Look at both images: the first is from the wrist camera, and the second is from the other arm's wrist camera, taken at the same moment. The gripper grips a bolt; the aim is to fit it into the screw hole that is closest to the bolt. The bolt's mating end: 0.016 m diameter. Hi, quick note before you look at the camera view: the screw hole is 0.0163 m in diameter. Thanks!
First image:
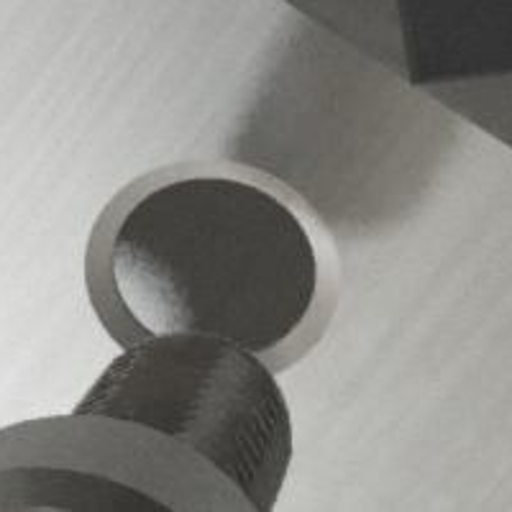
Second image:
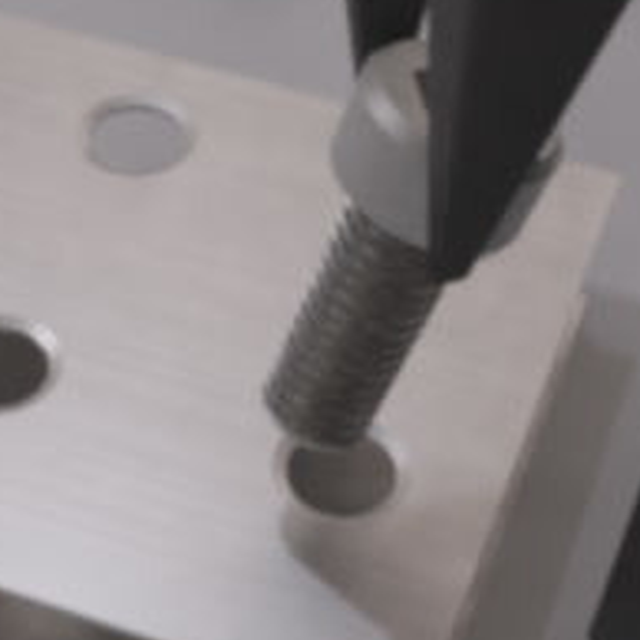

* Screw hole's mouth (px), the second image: (341, 468)
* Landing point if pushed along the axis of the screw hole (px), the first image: (217, 330)
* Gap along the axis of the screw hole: 14.3 mm
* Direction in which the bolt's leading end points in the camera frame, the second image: [-0.29, 0.57, 0.77]
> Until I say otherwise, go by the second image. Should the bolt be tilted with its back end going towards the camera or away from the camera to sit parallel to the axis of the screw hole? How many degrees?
6° towards
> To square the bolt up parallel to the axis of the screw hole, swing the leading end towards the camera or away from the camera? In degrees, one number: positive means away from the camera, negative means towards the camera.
+6
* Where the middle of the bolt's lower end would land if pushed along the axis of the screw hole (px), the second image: (308, 476)
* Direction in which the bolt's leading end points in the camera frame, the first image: [0.01, -0.03, 1.00]
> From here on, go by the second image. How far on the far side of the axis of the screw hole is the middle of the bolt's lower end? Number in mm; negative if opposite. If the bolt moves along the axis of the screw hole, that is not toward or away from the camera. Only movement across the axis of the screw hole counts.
-2.0
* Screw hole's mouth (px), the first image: (212, 275)
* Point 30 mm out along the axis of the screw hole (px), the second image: (358, 321)
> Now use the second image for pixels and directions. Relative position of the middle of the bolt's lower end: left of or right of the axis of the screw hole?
Left
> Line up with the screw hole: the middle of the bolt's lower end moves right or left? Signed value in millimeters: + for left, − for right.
-4.6
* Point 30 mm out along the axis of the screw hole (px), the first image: (144, 499)
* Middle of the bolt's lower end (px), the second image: (314, 410)
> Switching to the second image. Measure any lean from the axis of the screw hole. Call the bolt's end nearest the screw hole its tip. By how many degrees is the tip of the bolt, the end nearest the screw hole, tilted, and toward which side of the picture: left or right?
16° to the left
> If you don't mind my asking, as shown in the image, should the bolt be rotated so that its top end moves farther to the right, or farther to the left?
Its top end should move 16° farther to the left.
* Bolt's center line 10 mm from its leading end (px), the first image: (165, 473)
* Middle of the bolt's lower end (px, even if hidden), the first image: (188, 432)
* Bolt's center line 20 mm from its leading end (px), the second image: (367, 302)
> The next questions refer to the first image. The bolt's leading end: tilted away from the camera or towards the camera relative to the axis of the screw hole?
Away
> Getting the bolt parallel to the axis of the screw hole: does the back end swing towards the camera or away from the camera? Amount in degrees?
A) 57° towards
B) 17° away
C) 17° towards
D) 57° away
B
